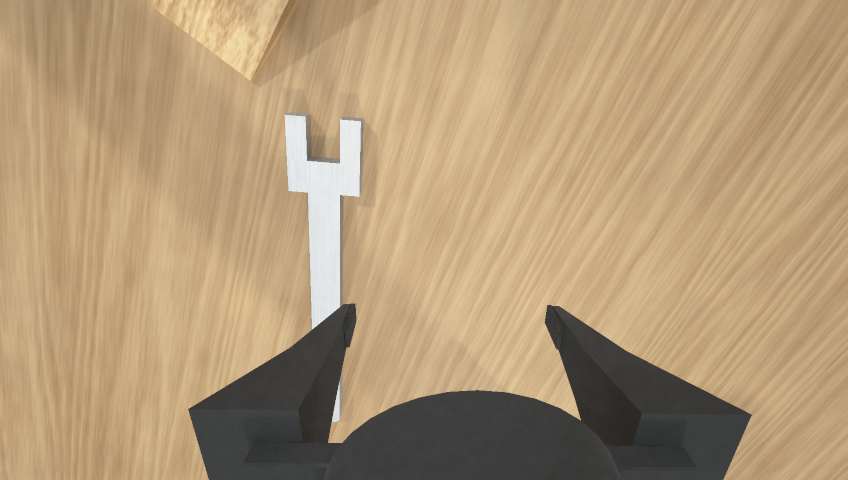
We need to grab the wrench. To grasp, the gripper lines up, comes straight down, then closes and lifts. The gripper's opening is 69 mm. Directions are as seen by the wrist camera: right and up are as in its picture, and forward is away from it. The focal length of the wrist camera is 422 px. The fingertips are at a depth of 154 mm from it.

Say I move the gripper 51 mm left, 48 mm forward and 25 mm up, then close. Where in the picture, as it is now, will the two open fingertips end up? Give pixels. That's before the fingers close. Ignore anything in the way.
(265, 241) and (410, 243)

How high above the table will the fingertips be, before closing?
4 mm

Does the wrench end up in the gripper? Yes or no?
Yes

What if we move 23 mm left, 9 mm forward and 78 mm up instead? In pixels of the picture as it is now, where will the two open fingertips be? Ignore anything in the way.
(300, 105) and (478, 106)

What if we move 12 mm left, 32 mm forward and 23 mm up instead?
(340, 248) and (497, 249)

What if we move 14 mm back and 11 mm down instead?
(348, 352) and (556, 354)
